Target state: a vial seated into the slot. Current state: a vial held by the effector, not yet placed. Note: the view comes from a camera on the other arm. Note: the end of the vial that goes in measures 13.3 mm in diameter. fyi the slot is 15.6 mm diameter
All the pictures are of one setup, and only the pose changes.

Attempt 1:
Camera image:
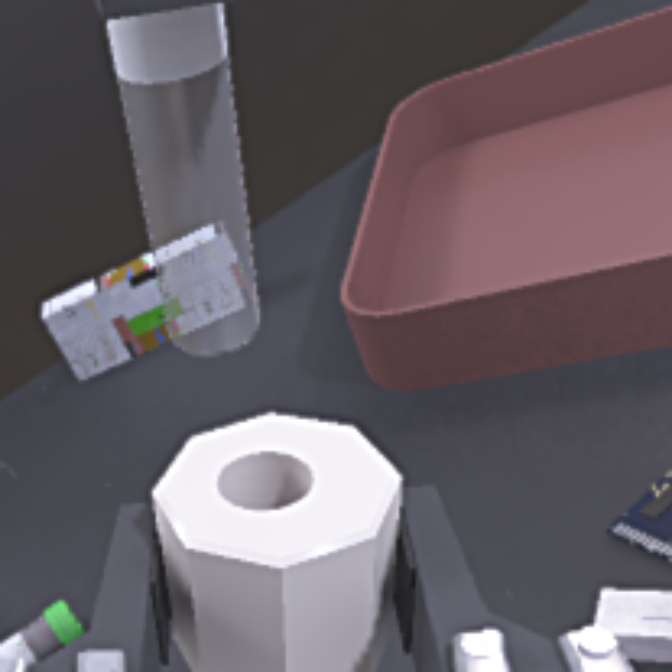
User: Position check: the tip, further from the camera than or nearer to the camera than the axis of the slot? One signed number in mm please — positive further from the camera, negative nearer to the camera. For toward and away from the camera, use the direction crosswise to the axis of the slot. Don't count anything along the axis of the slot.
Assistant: 2.4
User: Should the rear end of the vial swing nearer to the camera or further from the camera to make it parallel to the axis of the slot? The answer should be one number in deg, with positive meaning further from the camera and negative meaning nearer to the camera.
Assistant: 3.2
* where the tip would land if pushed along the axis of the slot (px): [227, 473]

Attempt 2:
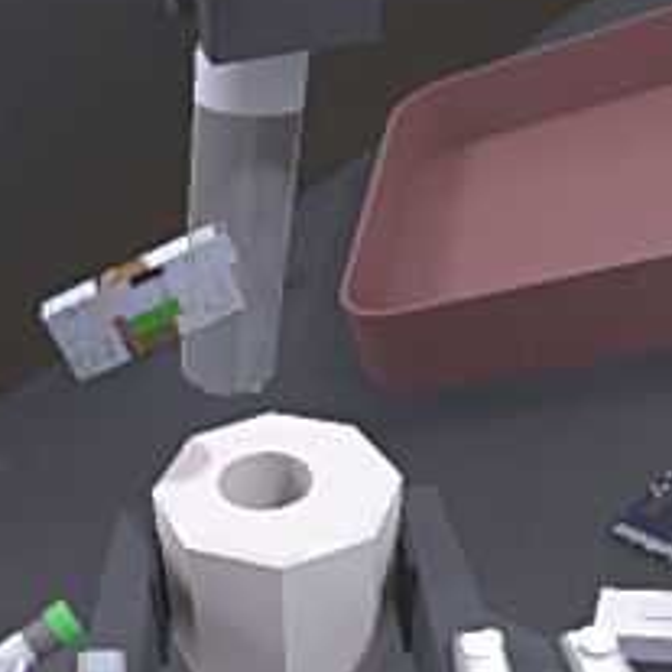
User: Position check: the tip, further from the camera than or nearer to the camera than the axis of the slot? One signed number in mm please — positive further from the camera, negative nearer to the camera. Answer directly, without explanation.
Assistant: -0.7
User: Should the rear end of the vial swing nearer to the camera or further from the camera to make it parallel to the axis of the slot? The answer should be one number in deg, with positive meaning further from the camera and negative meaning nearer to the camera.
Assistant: -3.8
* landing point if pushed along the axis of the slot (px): [235, 484]

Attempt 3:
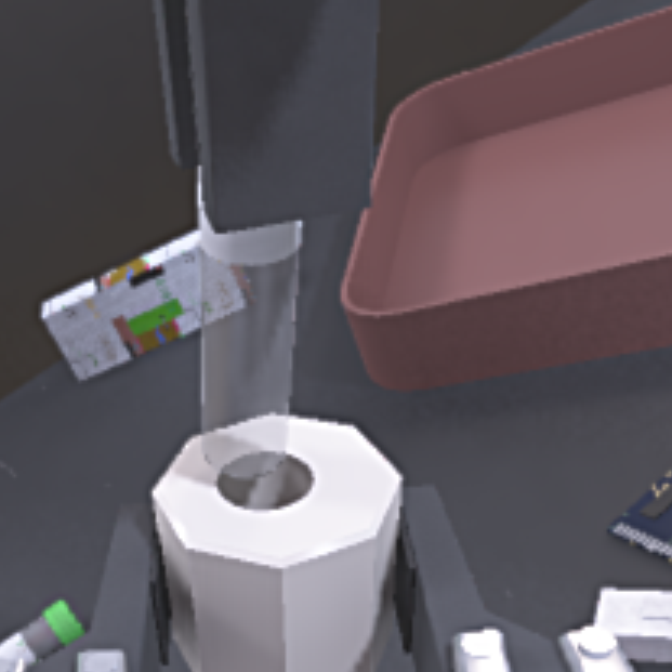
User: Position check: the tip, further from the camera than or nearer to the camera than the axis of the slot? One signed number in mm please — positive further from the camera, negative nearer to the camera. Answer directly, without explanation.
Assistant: 3.4
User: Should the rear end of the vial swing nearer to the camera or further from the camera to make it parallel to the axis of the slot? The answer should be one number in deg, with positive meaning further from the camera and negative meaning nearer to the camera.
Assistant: 5.1
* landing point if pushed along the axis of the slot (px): [245, 468]
